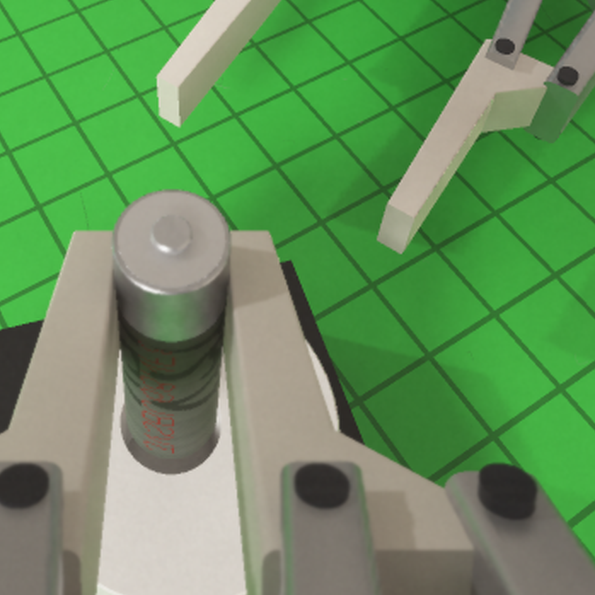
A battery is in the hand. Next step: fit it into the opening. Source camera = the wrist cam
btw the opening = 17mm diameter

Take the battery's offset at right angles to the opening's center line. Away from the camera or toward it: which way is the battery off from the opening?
toward
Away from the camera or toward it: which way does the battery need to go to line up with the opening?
away
